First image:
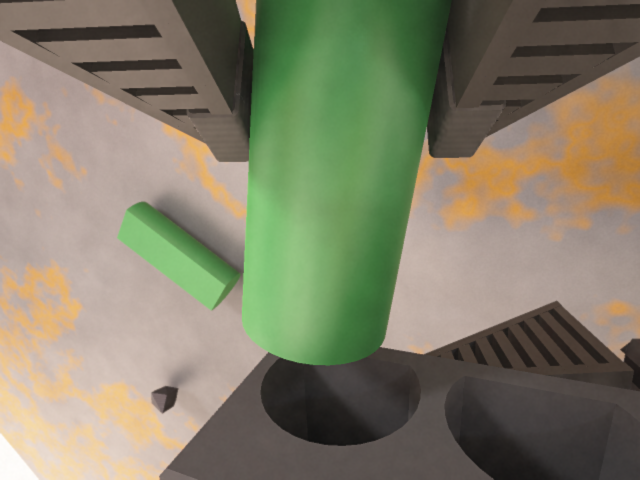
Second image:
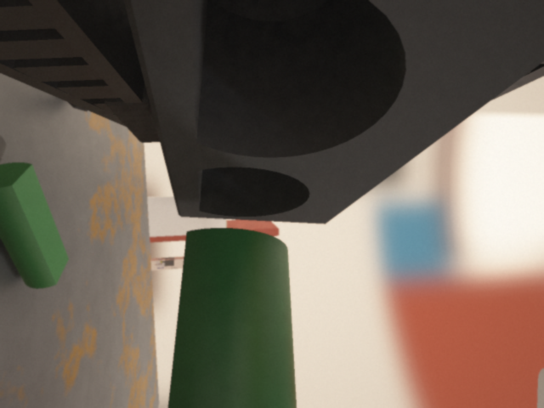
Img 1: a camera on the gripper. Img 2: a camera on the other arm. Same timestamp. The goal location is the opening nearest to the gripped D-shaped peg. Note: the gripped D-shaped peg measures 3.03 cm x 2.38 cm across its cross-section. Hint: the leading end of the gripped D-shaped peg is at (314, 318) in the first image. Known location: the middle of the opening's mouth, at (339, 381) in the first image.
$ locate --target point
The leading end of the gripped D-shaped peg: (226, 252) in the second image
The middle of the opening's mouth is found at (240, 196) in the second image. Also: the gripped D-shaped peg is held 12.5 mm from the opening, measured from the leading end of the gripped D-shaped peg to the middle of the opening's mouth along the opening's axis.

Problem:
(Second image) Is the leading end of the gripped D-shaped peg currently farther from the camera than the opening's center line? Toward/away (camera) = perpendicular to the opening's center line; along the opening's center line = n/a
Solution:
yes
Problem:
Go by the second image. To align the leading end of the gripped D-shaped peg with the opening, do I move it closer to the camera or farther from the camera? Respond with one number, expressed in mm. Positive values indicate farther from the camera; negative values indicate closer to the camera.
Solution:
-5.9
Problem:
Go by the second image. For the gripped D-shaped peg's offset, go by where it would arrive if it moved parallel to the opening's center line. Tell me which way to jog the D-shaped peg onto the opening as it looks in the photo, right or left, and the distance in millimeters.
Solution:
Right, 3.1 millimeters
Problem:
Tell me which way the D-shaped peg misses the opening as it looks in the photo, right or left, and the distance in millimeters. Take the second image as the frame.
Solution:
Left, 3.1 millimeters
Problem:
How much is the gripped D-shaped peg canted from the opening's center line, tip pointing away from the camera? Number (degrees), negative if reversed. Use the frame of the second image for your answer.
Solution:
9.1
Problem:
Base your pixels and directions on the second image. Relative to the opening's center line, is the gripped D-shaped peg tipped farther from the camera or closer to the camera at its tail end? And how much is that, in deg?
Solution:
closer, 9.1°
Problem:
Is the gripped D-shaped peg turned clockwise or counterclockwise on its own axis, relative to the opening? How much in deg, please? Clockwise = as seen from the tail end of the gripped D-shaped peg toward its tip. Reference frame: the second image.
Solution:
counterclockwise, 1.4°
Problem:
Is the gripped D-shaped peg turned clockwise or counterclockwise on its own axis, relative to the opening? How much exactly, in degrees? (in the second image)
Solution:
counterclockwise, 1.4°
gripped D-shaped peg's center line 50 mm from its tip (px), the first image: (345, 58)
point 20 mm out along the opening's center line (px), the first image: (336, 294)
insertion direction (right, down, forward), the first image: [0.04, 0.96, 0.29]
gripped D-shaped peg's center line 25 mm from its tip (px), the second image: (221, 368)
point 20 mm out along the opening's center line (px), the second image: (238, 282)
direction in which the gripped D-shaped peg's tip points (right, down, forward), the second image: [-0.03, -0.88, 0.47]
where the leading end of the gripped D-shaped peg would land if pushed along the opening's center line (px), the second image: (228, 204)
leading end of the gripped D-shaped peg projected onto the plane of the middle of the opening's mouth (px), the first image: (317, 368)
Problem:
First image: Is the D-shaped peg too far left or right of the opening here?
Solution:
left
